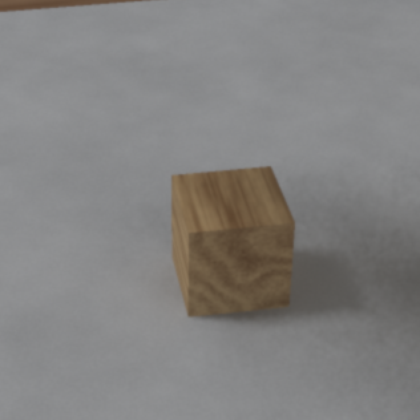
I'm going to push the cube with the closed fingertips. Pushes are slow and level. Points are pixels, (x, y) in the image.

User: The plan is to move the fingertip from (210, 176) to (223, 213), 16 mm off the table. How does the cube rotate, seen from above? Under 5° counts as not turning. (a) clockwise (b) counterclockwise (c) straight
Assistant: c
